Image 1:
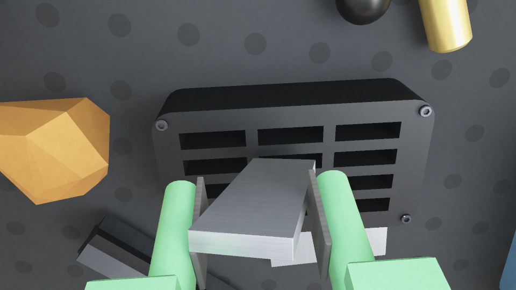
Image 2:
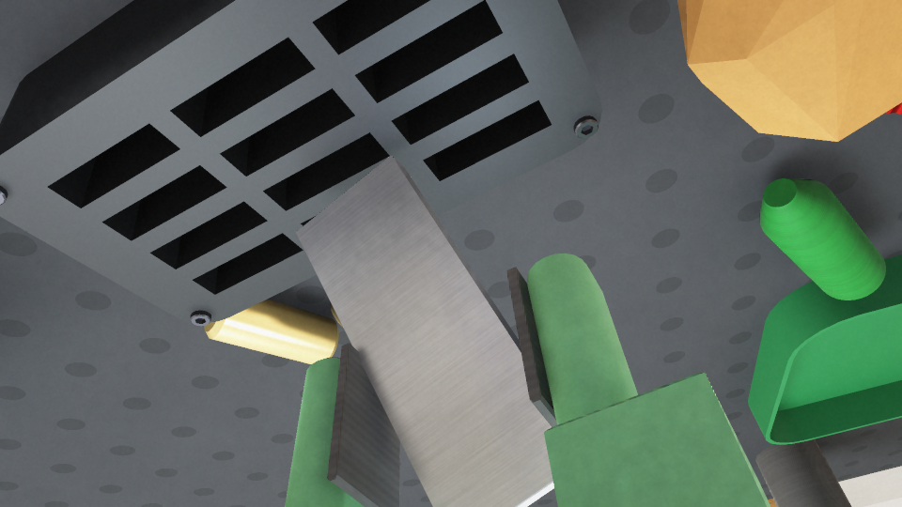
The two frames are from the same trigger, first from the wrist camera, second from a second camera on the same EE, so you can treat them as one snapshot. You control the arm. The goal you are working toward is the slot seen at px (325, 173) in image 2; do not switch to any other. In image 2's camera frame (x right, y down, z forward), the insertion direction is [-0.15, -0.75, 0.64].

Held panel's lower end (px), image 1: [284, 165]
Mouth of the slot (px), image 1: [290, 162]
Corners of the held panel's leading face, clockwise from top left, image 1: [253, 157], [315, 159], [315, 173], [254, 171]
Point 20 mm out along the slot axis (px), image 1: [296, 185]
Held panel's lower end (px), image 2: [349, 199]
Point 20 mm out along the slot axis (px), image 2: [328, 236]
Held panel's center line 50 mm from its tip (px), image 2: [454, 379]
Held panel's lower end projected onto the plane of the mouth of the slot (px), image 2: [348, 174]
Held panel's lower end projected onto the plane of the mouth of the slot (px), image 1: [282, 156]

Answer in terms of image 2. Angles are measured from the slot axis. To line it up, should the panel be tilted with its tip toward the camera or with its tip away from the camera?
Tilt it 4° with its tip away from the camera.

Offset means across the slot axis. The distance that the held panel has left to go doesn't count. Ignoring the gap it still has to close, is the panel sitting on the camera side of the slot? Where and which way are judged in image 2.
No

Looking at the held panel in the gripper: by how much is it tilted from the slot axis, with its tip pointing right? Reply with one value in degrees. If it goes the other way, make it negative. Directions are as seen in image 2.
-20

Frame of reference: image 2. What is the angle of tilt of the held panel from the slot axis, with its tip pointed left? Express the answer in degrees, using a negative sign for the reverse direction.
20

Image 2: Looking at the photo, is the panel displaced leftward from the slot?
No

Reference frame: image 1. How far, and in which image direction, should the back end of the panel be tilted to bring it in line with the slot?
12° to the right

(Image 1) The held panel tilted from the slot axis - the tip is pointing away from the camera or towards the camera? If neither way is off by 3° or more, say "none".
Away

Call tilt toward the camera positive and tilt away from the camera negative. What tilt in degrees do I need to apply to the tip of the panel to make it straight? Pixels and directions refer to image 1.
+17°

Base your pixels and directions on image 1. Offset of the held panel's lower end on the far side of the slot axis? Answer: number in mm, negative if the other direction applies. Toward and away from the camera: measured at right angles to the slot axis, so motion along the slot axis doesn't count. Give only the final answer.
-4
